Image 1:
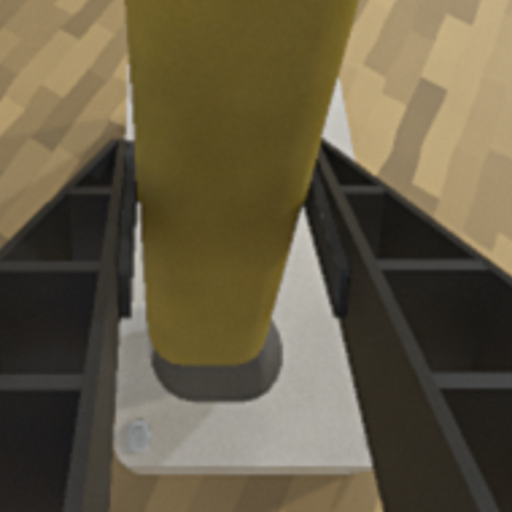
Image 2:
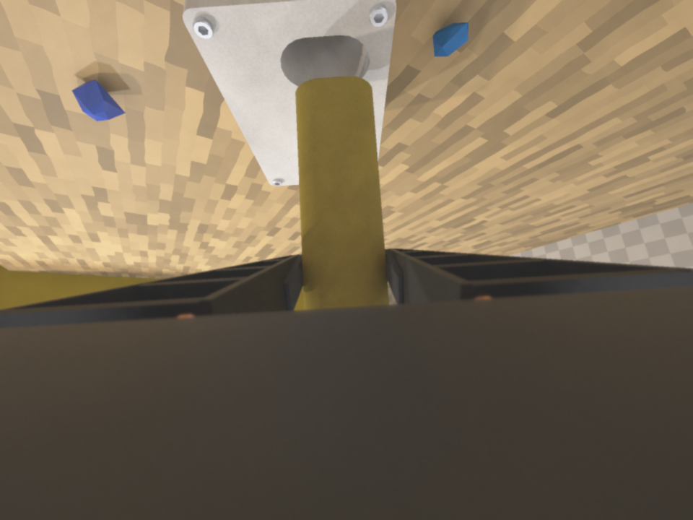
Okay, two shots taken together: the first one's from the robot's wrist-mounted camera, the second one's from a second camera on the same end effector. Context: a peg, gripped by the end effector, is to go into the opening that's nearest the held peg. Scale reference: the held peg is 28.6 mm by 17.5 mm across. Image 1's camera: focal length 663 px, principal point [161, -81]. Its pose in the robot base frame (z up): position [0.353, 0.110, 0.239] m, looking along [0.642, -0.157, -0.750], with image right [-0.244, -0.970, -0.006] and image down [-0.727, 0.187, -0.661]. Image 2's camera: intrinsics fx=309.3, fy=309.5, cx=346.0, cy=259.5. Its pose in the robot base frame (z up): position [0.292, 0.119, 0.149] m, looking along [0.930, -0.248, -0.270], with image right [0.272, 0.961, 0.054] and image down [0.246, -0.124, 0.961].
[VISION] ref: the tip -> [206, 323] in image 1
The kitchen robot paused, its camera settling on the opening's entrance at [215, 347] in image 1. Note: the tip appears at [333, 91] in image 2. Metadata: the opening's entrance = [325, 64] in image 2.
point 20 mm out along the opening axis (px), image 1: [221, 332]
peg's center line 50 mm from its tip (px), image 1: [216, 228]
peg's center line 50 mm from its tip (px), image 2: [341, 222]
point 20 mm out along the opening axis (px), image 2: [327, 109]
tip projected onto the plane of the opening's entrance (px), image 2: [332, 72]
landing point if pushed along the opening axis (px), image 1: [205, 331]
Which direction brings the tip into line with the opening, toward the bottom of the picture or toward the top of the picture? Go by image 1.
down
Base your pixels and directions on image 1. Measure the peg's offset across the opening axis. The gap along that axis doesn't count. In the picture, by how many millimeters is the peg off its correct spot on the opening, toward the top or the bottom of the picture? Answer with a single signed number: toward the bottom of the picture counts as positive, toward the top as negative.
-3.5 mm
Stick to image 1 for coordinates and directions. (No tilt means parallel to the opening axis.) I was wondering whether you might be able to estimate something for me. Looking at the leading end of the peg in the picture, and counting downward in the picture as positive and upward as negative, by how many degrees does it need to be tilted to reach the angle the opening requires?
-8°
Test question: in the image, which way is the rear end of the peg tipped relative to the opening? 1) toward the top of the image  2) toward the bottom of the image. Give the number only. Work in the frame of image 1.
1
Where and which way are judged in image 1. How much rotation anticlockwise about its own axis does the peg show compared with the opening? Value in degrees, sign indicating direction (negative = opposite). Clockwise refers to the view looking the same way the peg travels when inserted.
0
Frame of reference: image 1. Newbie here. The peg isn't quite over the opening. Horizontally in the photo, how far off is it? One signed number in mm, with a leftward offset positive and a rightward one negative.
+2.5 mm
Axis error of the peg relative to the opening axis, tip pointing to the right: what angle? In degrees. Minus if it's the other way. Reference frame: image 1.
0
